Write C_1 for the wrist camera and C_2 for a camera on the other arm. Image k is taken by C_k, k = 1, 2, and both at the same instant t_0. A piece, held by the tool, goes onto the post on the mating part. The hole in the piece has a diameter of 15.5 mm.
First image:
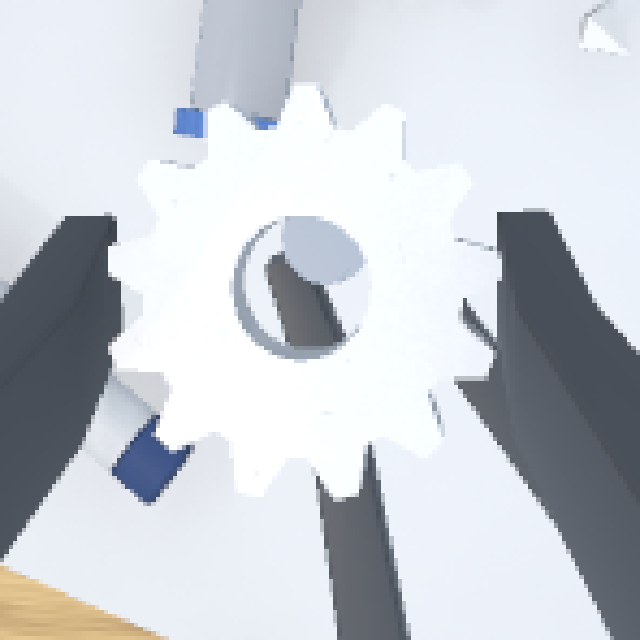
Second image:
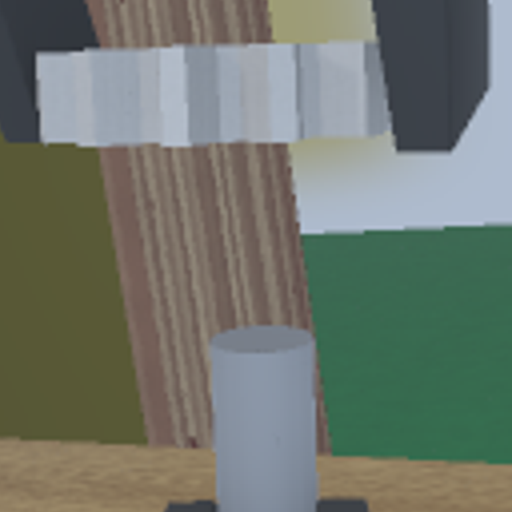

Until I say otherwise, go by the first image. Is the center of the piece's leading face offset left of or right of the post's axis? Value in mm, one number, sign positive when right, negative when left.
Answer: -0.7
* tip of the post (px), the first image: (327,237)
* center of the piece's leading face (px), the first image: (309,280)
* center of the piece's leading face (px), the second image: (236,132)
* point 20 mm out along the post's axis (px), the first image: (318,249)
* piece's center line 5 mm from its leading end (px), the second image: (235,89)

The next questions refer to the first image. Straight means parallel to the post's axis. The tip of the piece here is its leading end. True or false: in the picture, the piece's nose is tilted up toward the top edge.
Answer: False
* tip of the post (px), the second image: (261,338)
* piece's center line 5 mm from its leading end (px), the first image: (305,283)

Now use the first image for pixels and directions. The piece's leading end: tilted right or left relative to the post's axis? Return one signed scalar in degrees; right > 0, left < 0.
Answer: 2

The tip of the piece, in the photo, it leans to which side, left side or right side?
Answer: right
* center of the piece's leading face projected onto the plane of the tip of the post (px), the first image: (322,260)
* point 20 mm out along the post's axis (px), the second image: (256,178)
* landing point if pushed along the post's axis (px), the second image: (245,344)

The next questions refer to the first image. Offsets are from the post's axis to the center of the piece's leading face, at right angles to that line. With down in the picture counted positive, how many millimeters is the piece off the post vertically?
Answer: 3.1 mm

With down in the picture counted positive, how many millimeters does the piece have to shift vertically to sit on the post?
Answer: -3.1 mm
